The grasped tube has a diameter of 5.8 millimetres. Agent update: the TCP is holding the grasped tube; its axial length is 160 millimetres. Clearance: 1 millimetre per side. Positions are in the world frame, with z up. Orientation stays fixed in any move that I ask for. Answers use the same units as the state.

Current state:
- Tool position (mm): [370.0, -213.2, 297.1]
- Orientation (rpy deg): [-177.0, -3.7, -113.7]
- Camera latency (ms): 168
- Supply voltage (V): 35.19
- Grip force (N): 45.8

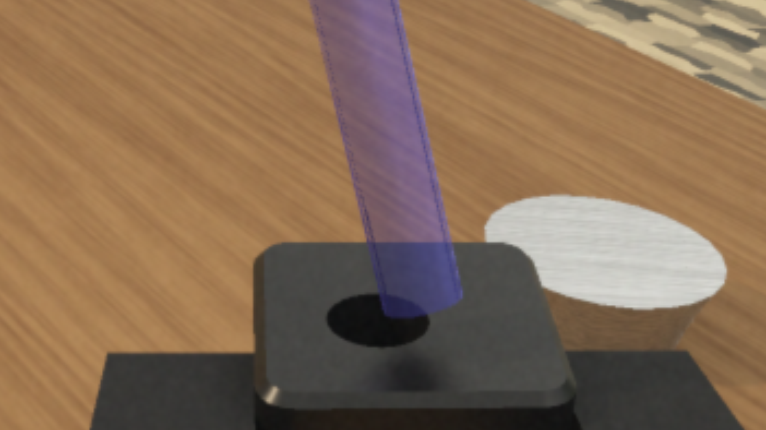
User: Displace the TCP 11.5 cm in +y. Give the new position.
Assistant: [370.0, -98.2, 297.1]
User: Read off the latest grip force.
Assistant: 45.8 N
